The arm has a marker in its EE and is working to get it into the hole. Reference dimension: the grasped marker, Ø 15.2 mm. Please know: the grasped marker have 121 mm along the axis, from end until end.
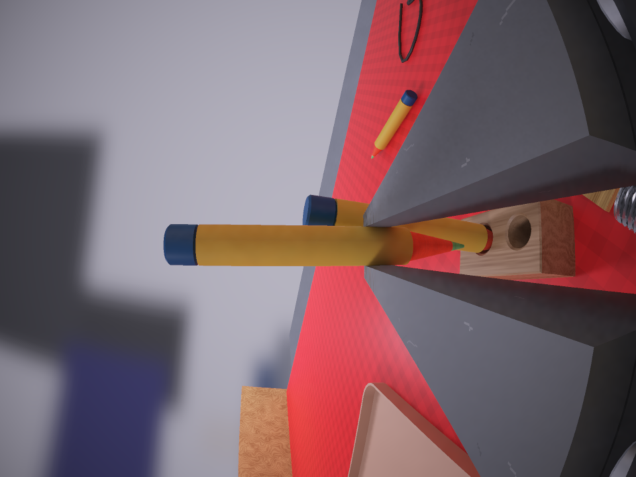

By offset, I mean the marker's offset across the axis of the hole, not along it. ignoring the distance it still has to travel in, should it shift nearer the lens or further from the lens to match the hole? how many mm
nearer the lens, 8 mm
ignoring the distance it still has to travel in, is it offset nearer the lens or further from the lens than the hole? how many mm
further from the lens, 8 mm
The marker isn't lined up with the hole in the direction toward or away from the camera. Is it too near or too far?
Too far
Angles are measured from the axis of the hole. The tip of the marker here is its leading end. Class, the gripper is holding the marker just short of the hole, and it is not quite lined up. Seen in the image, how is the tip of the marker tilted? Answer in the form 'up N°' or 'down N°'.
up 6.6°
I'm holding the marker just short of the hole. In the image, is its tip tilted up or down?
Up
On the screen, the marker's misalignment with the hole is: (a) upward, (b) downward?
(b) downward
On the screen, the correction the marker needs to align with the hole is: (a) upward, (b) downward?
(a) upward
